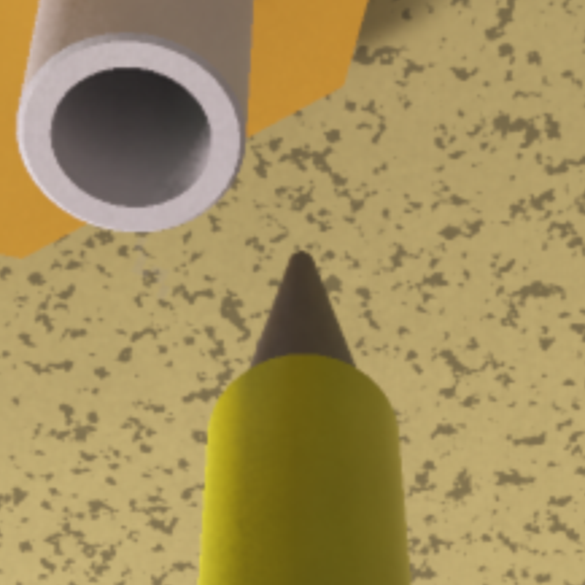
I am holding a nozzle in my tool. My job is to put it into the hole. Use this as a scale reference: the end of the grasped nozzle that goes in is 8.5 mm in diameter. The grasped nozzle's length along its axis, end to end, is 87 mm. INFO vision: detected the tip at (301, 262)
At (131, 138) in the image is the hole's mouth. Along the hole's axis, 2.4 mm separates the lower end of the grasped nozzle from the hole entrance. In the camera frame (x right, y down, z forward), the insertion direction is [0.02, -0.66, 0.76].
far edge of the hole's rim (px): (128, 207)
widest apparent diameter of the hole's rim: 162 px
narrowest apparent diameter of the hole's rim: 139 px
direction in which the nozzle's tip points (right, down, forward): [0.00, -0.52, 0.85]
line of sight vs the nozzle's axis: 24.5°
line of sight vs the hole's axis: 31.5°
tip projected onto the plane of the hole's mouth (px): (301, 242)
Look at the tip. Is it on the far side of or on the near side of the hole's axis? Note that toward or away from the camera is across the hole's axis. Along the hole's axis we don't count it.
far side
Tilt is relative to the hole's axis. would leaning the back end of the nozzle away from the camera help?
yes
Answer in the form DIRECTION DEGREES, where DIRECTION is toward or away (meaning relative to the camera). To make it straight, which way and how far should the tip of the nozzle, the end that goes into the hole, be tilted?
toward 9.6
